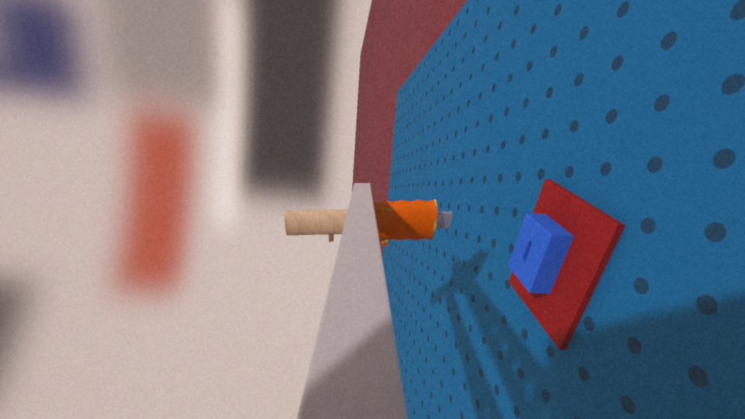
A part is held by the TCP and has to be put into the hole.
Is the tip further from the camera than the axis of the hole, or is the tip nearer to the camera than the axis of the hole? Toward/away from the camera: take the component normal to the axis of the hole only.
further
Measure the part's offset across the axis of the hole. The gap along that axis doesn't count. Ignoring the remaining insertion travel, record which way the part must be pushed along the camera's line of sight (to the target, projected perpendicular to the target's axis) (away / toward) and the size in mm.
Toward, 13.7 mm
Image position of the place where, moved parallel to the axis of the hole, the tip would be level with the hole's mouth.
[505, 224]
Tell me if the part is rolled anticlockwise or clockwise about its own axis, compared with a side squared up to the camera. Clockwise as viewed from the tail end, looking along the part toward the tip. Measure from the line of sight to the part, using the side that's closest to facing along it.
clockwise
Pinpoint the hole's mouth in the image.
[526, 251]
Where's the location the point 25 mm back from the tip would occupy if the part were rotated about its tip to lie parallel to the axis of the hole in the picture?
[380, 214]
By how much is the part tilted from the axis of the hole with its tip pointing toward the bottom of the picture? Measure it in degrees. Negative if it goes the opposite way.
-5
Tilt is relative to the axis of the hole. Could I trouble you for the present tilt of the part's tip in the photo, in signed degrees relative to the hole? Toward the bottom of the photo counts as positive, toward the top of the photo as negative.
-5°
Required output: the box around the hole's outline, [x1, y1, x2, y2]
[521, 239, 532, 263]
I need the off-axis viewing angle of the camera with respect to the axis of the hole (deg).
57 degrees
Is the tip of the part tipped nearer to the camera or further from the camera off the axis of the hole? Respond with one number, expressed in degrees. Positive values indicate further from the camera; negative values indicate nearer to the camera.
-3
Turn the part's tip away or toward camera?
away
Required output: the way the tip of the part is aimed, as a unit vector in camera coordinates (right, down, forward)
[1.00, -0.02, 0.10]
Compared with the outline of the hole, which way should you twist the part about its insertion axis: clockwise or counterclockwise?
Twist it counterclockwise.
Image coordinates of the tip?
[450, 219]
